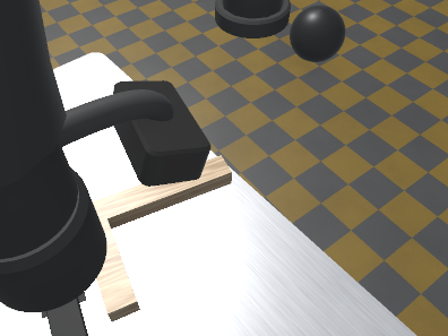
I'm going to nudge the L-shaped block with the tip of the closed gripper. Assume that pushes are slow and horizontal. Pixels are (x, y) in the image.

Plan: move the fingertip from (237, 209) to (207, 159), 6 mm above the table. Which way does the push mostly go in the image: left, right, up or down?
up

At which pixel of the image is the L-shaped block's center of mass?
(140, 219)

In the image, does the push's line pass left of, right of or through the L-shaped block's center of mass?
Right of it

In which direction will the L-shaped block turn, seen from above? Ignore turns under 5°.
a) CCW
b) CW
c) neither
a
